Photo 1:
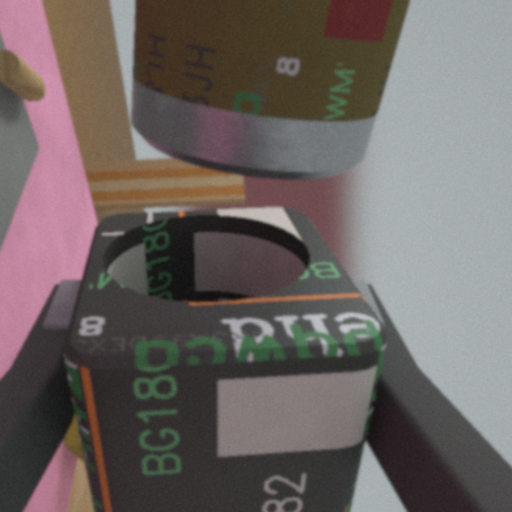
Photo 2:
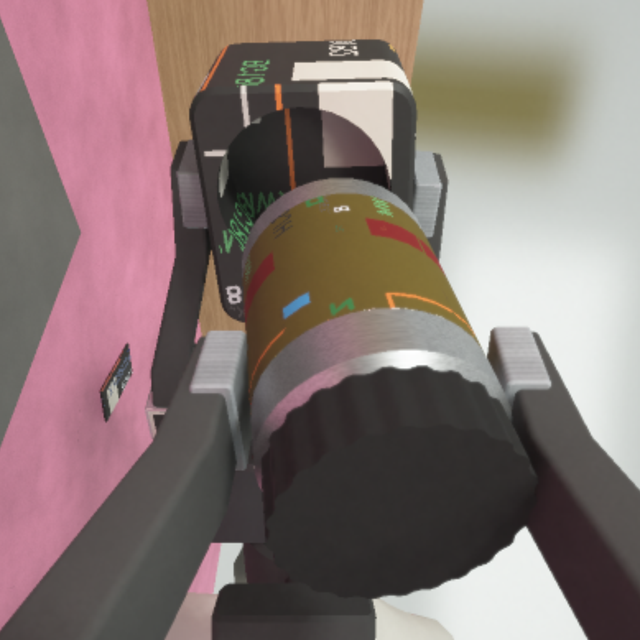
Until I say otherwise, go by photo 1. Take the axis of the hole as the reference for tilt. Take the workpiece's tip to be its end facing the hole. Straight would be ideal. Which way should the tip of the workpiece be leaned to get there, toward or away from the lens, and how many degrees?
Toward the lens, 1.5°
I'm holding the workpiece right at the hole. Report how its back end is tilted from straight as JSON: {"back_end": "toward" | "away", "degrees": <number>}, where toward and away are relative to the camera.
{"back_end": "toward", "degrees": 1.5}
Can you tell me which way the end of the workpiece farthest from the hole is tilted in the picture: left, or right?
Right
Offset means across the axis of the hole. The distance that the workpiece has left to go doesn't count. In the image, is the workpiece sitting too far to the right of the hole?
Yes
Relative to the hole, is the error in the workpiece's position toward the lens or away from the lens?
Toward the lens
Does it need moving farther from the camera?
Yes.
